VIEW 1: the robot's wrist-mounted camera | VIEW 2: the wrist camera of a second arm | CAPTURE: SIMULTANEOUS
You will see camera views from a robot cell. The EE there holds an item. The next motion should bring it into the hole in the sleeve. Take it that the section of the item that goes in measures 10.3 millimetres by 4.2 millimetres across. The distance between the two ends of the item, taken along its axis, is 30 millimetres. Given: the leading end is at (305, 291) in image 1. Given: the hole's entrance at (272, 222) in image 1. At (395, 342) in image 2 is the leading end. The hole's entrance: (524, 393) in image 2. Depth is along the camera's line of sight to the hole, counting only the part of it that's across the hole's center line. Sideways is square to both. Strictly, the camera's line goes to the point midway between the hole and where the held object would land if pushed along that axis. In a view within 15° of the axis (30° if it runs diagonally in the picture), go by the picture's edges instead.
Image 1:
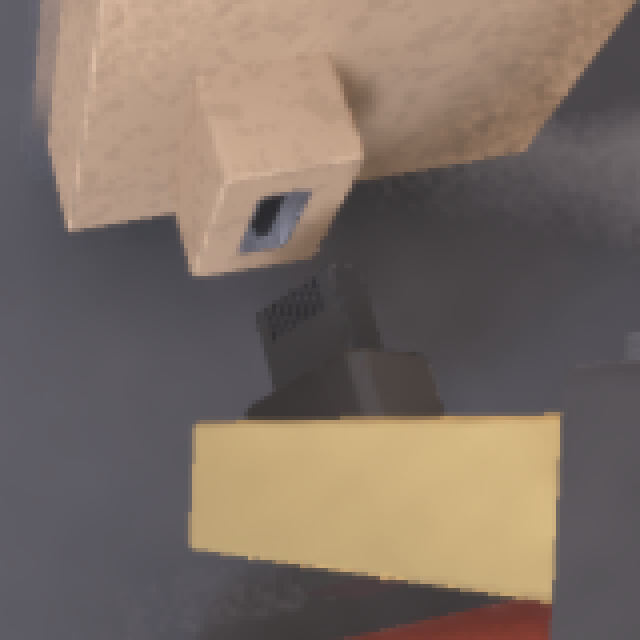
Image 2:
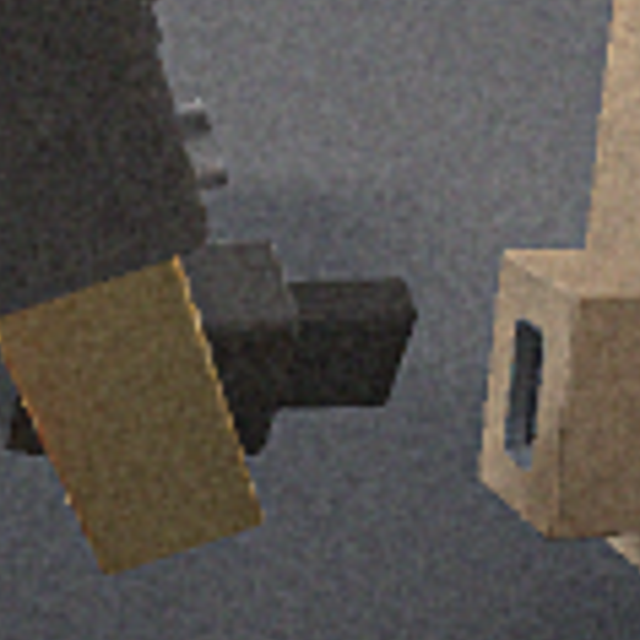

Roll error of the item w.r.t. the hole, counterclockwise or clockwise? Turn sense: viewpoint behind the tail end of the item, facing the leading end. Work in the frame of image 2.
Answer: Clockwise

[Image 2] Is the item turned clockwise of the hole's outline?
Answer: Yes.

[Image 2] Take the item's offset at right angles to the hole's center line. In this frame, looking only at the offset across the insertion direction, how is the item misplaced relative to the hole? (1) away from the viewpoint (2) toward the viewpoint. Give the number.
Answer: 2
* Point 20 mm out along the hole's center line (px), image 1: (324, 391)
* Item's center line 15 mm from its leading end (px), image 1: (343, 429)
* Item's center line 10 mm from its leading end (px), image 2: (269, 347)
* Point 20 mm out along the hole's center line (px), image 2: (279, 405)
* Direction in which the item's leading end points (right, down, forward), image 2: [0.95, -0.04, 0.30]
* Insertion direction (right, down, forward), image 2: [0.95, -0.04, 0.32]
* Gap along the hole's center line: 11 mm
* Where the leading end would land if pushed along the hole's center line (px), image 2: (526, 336)
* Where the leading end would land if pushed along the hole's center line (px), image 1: (277, 200)

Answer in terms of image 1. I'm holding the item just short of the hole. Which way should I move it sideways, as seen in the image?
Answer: Left.

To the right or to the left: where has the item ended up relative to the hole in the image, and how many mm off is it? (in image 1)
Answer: To the right, 1 mm
